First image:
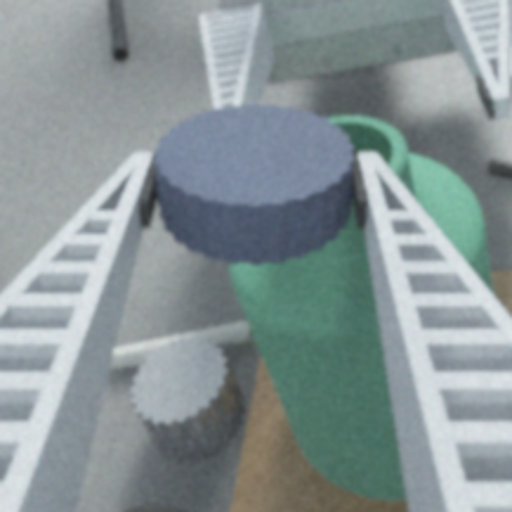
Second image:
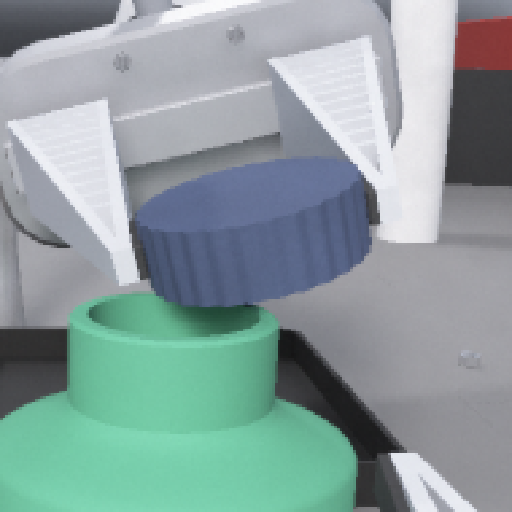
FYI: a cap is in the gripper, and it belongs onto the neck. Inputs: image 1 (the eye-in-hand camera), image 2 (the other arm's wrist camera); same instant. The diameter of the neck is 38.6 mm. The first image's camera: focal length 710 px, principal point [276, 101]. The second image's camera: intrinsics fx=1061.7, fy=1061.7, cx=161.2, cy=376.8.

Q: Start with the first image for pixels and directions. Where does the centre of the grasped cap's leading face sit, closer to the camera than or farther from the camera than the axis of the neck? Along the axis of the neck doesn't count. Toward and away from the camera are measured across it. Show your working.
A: The first image: lower end at [255, 203], neck at [331, 158]
The second image: lower end at [259, 262], neck at [173, 314]
Let g be the gap along the axis, d the offset away from the first image's camera, and s the offset to the right in the first image
s ≈ -20.9 mm
In the first image it looks -5.5 mm out along the axis: 0.8 g + 0.59 d + 0.04 s = -5.5
In the second image it looks 10.9 mm out along the axis: 0.97 g - 0.24 d - 0.05 s = 10.9
Solving: g = 6.1 mm, d = -16.2 mm
Final answer: closer
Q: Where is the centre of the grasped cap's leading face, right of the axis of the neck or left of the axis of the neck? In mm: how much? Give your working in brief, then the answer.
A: Lower end at [255, 203], neck at [331, 158]
Gap along the axis ≈ 6.1 mm
Pushed straight on, it lands at [262, 222]
Its miss has a component of 84.7 px left
Scale that way ≈ 4.04 px/mm
Offset = 84.7 / 4.04 = 21.0 mm
Final answer: left, 21.0 mm
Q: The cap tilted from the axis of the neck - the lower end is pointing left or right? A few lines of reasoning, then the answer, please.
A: Lower end at [255, 203]
10 mm back along its center line: [255, 166]
If it were straight, that would be at [243, 170]
The difference has a component of 11.6 px right
At about 4.42 px/mm, that's 11.6 / 4.42 = 2.6 mm
Its top leans asin(2.6 / 10) = 15° that way, so its lower end points left
Final answer: left
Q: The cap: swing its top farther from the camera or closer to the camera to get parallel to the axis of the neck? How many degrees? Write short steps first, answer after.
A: Lower end at [255, 203]
10 mm back along its center line: [255, 166]
If it were straight, that would be at [243, 170]
The difference has a component of 1.6 px farther from the camera
At about 2.59 px/mm, that's 1.6 / 2.59 = 0.6 mm
Its top leans asin(0.6 / 10) = 3° that way, so its lower end points closer to the camera
Final answer: closer, 3 degrees
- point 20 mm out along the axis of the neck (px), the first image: [314, 94]
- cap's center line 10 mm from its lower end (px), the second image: [250, 214]
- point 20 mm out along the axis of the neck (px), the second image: [177, 204]
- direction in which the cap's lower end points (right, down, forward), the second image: [0.22, 0.89, 0.40]
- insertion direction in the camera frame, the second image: [-0.03, 0.95, 0.30]
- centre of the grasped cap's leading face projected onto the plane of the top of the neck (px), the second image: [257, 292]
